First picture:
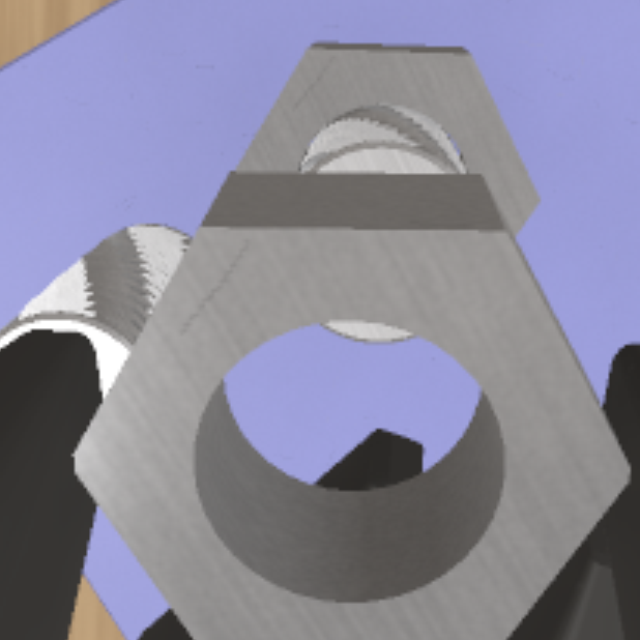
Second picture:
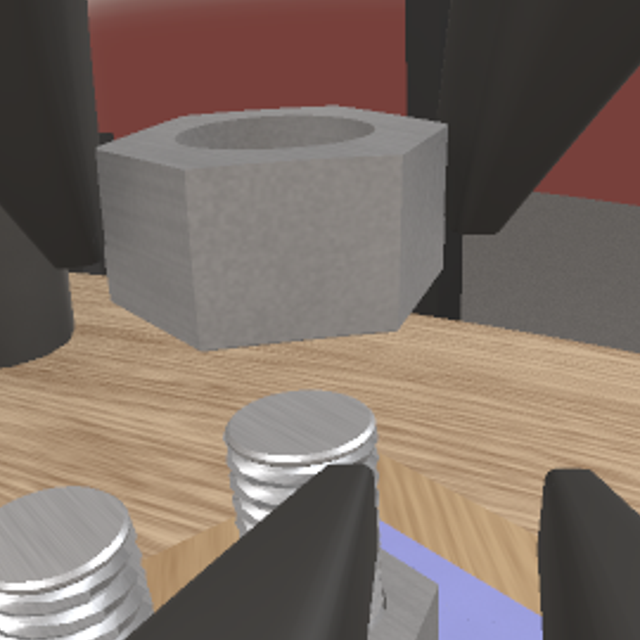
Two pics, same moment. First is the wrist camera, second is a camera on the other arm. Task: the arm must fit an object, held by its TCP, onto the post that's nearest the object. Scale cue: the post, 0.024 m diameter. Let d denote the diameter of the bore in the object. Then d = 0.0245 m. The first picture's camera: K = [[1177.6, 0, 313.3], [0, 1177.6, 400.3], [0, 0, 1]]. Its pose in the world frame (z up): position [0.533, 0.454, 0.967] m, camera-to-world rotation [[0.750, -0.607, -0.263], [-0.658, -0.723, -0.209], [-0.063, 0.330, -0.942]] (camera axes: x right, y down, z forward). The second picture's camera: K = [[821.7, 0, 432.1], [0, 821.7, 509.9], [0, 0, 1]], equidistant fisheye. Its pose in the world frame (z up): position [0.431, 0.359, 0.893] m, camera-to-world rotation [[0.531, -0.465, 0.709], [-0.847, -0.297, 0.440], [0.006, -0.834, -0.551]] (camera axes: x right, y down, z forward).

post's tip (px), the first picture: [379, 246]
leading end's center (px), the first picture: [352, 375]
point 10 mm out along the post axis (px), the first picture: [378, 266]
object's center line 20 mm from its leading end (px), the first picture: [348, 466]
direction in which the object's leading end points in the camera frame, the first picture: [0.05, -0.38, 0.92]
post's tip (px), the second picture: [299, 420]
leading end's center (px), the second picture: [279, 283]
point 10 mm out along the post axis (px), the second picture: [294, 359]
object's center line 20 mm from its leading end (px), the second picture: [274, 133]
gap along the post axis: 24 mm
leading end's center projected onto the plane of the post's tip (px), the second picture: [292, 444]
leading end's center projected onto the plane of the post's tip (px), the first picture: [359, 309]

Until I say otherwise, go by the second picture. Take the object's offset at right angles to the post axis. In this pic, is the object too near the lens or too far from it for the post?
Too near

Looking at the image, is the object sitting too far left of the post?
Yes

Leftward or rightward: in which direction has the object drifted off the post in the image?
Leftward

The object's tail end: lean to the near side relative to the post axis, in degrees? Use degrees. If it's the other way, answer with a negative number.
+3

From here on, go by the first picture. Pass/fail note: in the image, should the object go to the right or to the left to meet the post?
To the right

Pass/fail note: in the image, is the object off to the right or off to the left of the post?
Off to the left
